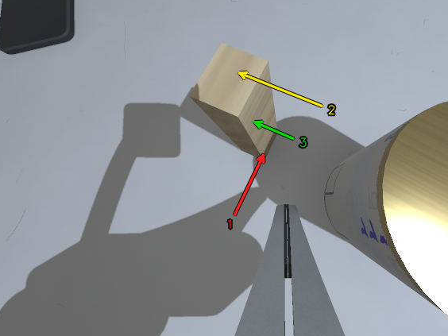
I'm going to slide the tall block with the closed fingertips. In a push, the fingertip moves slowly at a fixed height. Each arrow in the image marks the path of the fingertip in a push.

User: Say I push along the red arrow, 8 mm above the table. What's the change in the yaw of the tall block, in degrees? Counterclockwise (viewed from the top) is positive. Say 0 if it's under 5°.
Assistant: 14
